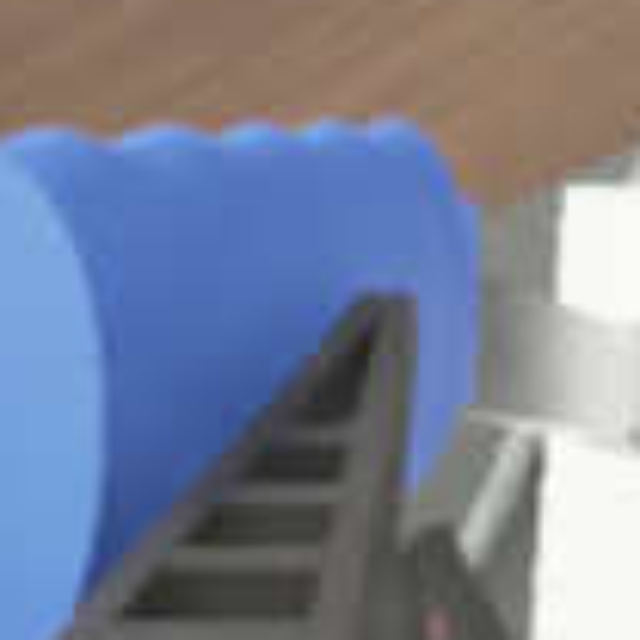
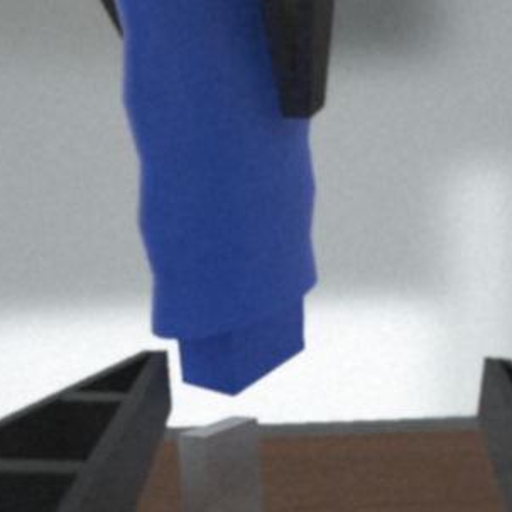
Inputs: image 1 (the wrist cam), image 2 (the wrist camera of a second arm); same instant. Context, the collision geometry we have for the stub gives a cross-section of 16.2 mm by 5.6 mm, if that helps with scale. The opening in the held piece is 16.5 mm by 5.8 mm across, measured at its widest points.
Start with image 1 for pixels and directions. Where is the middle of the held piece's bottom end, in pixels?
[426, 299]
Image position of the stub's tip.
[430, 333]
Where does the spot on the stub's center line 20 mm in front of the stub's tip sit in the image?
[341, 308]
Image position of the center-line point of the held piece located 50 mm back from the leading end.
[226, 362]
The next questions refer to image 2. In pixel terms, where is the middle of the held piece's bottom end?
[246, 366]
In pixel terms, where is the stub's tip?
[220, 425]
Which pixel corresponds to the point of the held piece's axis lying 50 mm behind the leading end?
[226, 57]
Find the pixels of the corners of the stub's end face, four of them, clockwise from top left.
[177, 434], [233, 414], [258, 416], [204, 436]
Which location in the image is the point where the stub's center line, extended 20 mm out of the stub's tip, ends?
[214, 312]
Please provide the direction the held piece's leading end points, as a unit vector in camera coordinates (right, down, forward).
[0.01, 0.92, 0.40]
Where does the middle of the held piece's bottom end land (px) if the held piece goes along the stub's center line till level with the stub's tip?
[249, 423]
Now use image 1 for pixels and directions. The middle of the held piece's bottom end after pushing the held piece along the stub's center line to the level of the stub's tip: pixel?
[469, 312]
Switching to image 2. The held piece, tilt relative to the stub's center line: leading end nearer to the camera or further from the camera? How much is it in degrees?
Further, 17°
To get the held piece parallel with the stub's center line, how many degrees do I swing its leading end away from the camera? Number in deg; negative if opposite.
-17
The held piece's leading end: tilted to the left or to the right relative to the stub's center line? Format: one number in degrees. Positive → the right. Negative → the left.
1
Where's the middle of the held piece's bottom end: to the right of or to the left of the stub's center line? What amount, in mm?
Right, 5.1 mm
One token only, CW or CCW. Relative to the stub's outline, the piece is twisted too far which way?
CW
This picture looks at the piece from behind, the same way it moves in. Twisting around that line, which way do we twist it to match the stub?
Counterclockwise.
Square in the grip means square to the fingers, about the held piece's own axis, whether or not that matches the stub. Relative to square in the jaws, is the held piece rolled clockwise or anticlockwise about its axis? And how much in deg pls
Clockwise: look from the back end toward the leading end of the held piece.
Clockwise, 2°
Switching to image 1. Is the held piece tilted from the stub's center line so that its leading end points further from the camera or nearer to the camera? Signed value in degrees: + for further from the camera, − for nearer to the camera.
13
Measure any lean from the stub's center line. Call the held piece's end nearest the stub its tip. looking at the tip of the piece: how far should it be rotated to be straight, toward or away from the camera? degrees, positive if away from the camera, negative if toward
-13°
